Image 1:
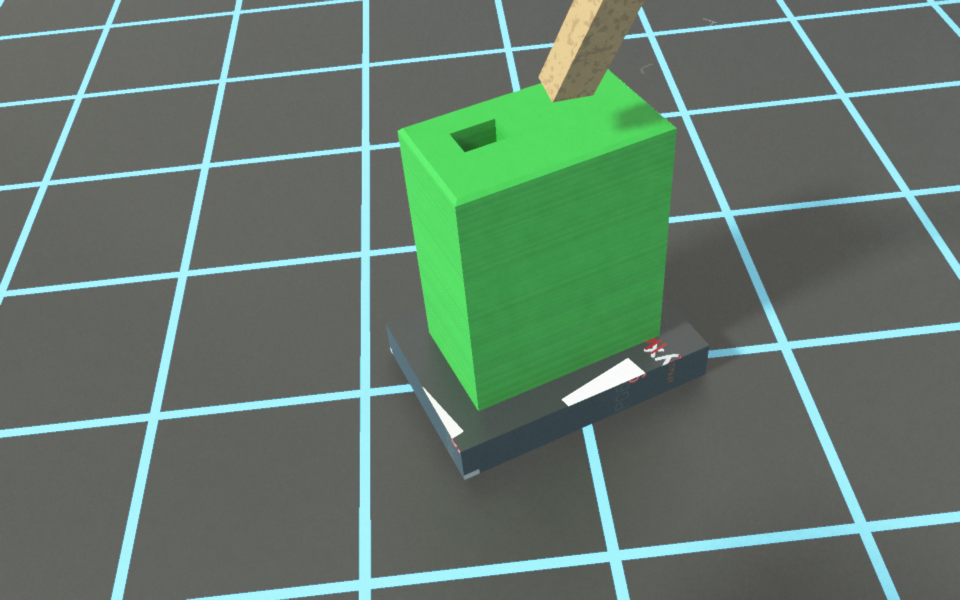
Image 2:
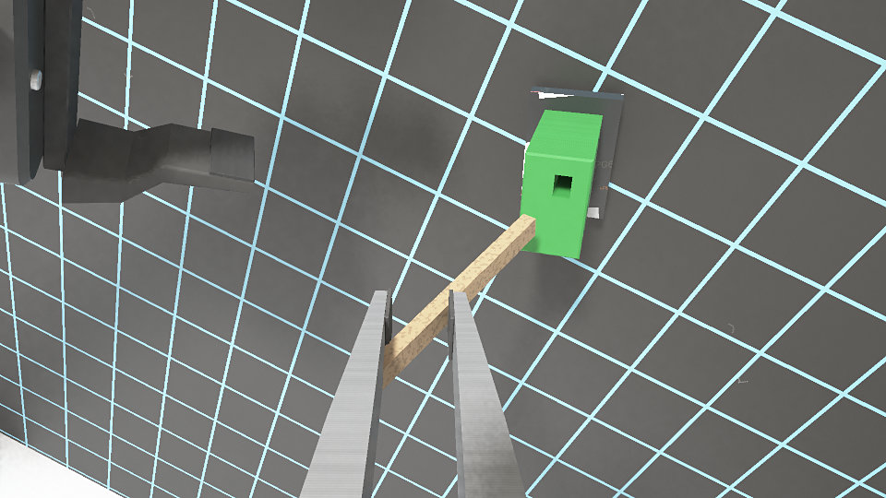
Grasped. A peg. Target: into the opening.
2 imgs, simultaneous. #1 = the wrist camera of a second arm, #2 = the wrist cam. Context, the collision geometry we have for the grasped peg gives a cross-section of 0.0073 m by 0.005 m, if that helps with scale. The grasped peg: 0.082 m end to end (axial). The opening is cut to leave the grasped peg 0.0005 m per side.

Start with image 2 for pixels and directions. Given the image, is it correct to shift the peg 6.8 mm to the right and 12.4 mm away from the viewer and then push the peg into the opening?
No. That move goes the wrong way. Swing the peg's rear end 20 deg to the right and 15 deg toward the viewer, pivoting on its tip. Shift the peg 6.8 mm to the right and 12.4 mm toward the viewer. Then guide it straight in.
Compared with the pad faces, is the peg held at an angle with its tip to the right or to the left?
right
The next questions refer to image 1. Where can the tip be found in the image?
(566, 86)
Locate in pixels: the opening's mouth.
(480, 135)
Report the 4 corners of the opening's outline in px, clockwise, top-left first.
(449, 133), (495, 118), (511, 136), (464, 152)
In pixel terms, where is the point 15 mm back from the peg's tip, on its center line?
(602, 13)
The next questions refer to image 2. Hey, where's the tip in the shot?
(529, 224)
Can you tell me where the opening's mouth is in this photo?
(562, 186)
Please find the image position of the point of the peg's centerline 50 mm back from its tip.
(439, 312)
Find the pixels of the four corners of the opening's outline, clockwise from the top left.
(554, 174), (572, 176), (569, 198), (552, 196)
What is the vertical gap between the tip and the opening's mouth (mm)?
10.2 mm
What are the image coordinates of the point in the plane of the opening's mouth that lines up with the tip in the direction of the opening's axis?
(533, 211)
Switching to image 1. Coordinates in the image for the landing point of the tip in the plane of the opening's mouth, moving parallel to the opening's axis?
(566, 141)
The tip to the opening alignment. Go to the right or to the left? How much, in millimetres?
left, 13.8 mm
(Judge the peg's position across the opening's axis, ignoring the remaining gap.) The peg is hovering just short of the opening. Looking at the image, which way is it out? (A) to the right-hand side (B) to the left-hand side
A
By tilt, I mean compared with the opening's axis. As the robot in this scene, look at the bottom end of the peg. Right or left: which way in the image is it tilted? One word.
left
